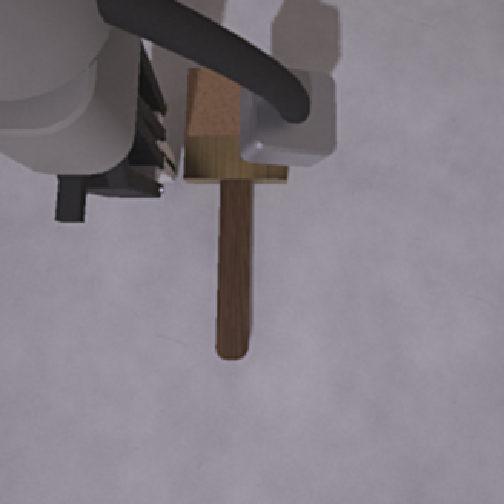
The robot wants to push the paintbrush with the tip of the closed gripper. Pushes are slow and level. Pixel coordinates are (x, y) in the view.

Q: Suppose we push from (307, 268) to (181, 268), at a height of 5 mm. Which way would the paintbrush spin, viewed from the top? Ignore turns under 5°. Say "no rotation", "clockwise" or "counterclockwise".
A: clockwise
